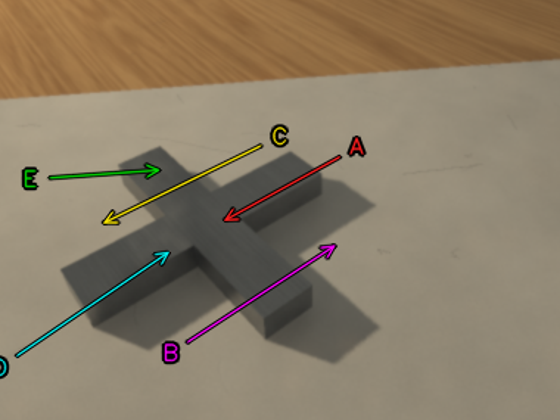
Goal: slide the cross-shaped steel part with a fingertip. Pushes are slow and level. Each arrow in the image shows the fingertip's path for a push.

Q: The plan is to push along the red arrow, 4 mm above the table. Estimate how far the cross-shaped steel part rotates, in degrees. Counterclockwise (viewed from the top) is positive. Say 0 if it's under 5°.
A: 0
